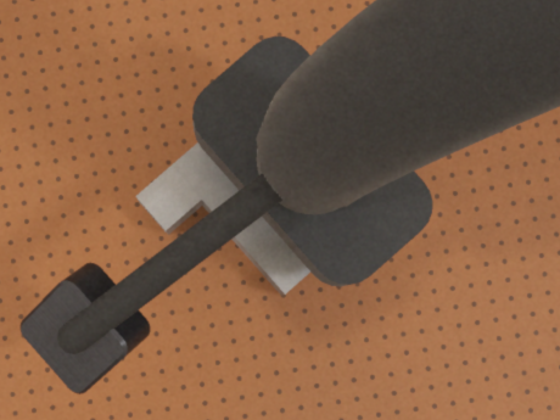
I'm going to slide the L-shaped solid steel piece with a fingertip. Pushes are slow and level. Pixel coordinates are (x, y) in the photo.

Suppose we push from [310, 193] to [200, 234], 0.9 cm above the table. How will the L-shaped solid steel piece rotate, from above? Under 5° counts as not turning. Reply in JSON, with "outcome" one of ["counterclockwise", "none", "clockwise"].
{"outcome": "clockwise"}
